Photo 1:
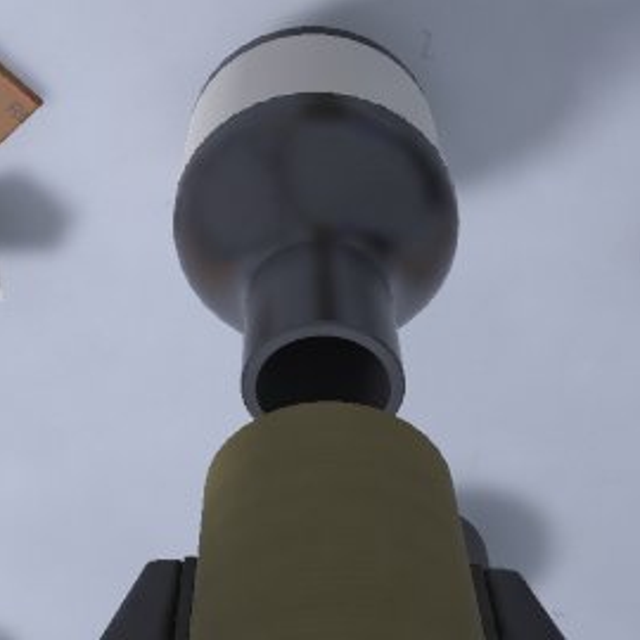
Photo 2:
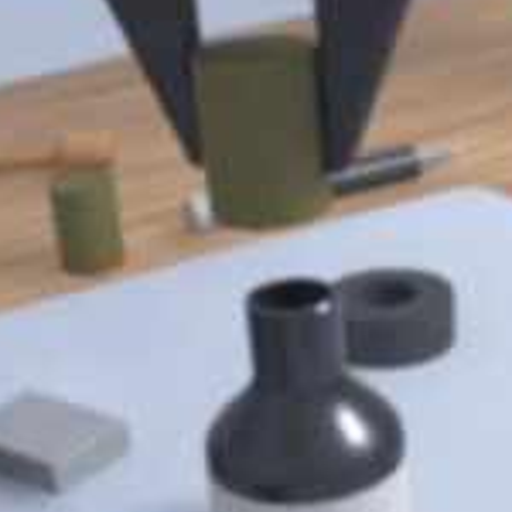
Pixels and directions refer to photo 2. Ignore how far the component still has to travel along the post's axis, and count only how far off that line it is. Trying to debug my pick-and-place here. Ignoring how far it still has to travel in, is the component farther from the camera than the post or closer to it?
Closer

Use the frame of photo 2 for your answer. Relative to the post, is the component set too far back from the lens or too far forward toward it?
Too far forward toward the lens, 5.4 mm.

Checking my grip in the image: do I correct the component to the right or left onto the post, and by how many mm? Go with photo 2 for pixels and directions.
Right, 2.3 mm

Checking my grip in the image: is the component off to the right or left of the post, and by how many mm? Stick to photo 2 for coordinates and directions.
Left, 2.3 mm

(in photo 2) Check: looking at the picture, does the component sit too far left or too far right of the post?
Too far left
